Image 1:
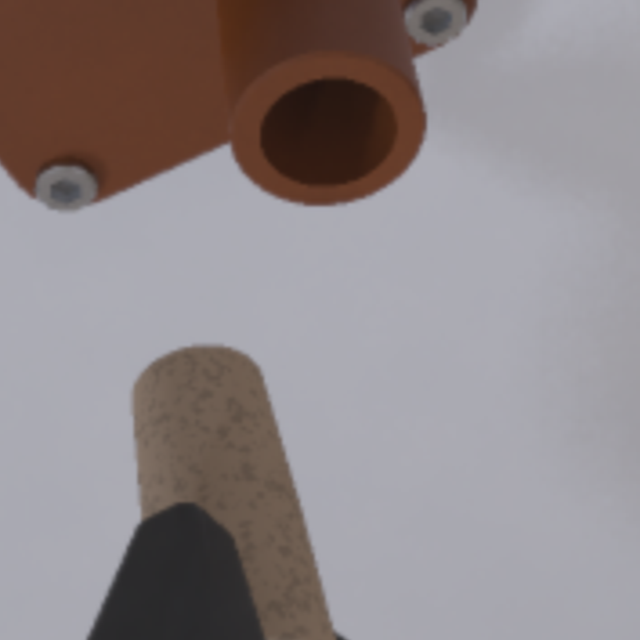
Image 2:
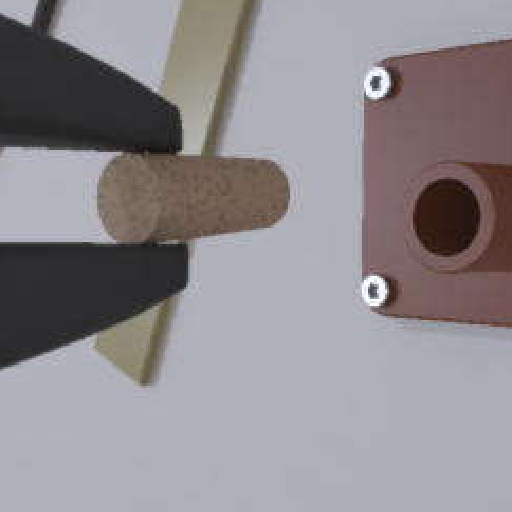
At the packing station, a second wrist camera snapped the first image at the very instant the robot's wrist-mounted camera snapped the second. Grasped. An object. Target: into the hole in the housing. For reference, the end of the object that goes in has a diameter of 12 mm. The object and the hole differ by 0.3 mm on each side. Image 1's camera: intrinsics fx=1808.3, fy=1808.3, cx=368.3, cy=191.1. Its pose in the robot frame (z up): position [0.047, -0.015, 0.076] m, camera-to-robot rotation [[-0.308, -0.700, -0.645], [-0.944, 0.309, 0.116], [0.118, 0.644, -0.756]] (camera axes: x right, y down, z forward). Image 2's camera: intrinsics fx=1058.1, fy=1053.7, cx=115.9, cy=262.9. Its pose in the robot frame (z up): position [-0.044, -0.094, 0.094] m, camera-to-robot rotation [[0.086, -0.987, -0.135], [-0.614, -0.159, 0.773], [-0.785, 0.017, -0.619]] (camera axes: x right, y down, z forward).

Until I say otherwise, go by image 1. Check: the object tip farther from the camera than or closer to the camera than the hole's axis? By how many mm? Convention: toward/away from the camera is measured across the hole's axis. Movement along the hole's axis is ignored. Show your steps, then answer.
Image 1: leading end at (198, 391), hole at (328, 133)
Image 2: leading end at (262, 193), hole at (445, 217)
Let g be the gap along the axis, d the offset away from image 1's camera, and s the offset to the right in image 1
s ≈ -13.6 mm
In image 1 it looks 18.7 mm out along the axis: 0.63 g + 0.78 d + 0.05 s = 18.7
In image 2 it looks -3.2 mm across the axis (down is positive): 0.93 d + 0.37 s = -3.2
Solving: g = 28.3 mm, d = 2.0 mm
Final answer: Farther, 2.0 mm
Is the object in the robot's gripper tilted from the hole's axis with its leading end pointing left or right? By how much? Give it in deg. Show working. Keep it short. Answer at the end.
Leading end at (198, 391)
10 mm back along its center line: (215, 487)
If it were straight, that would be at (204, 487)
The difference has a component of 11.4 px right
At about 13.24 px/mm, that's 11.4 / 13.24 = 0.9 mm
Its back end leans asin(0.9 / 10) = 5° that way, so its leading end points left
Final answer: Left, 5 degrees
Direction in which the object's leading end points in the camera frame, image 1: [-0.20, -0.65, 0.73]
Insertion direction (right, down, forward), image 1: [-0.12, -0.64, 0.76]
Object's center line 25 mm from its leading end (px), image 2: (145, 198)
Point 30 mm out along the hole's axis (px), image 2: (322, 215)
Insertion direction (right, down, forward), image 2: [0.78, -0.02, 0.62]
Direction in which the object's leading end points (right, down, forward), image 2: [0.74, -0.07, 0.67]
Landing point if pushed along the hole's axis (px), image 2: (379, 197)
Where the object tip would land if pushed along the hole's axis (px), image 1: (183, 166)
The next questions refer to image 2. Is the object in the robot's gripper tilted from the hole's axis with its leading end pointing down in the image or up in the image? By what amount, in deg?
Up, 3 degrees
